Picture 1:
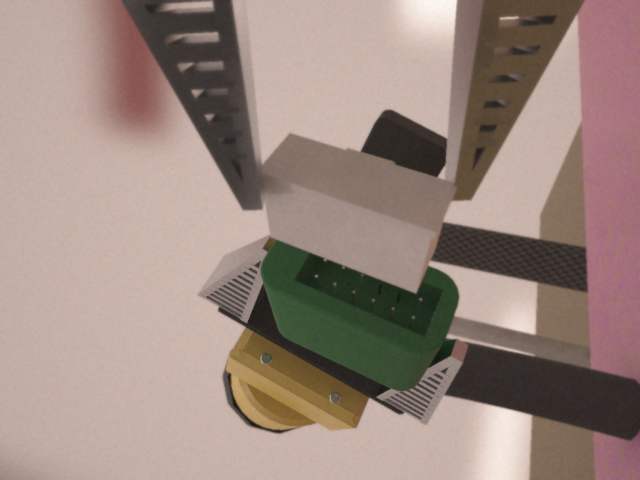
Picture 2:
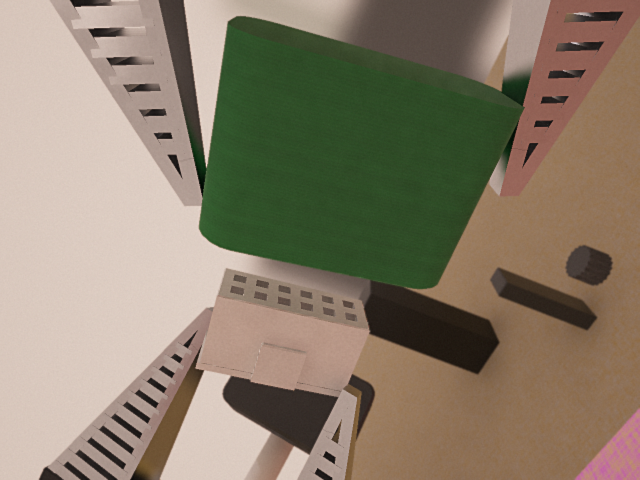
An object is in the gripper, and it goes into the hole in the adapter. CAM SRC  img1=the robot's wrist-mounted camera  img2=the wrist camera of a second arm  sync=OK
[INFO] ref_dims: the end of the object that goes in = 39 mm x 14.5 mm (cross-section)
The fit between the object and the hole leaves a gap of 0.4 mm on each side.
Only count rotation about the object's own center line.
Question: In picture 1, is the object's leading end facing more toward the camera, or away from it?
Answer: away
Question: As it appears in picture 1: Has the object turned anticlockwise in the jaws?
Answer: no
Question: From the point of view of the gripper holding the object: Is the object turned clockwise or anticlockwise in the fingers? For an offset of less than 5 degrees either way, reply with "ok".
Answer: clockwise
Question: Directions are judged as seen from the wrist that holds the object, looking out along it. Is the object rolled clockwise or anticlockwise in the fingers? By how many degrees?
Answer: clockwise, 28 degrees
